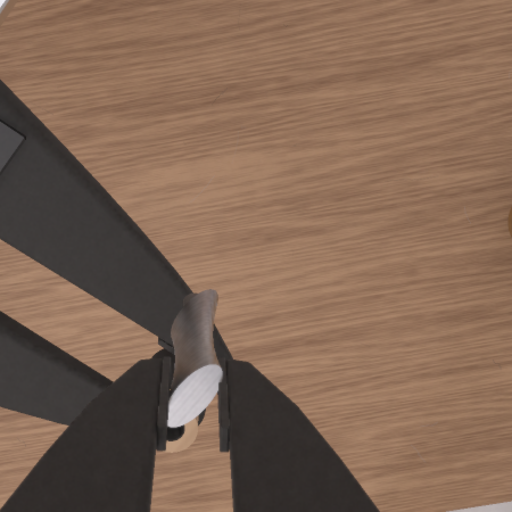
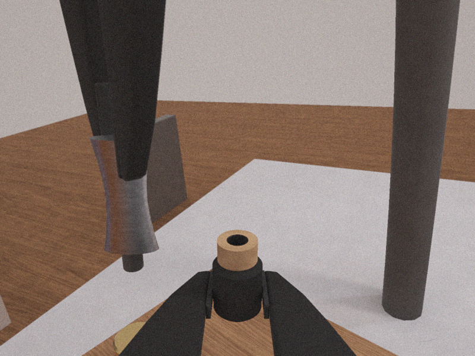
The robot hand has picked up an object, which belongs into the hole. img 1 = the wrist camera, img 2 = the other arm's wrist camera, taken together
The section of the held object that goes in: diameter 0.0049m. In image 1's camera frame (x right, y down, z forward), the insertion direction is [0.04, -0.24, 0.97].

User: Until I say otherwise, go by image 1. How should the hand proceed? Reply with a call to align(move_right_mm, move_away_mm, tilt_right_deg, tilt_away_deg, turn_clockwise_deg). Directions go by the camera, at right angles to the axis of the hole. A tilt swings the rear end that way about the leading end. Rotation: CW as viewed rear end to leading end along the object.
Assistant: align(-2.3, 28.3, -2, -1, 0)
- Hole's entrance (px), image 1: (170, 428)
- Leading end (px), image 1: (194, 303)
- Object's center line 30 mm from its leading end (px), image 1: (193, 387)
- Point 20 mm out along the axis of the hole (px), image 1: (162, 493)
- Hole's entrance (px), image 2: (237, 240)
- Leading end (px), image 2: (133, 266)
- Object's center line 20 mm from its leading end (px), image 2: (125, 190)
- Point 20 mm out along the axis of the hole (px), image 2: (237, 172)
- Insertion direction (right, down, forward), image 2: [0.00, 0.93, 0.37]
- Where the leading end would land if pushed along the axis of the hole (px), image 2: (133, 267)
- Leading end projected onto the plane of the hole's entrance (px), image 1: (194, 303)
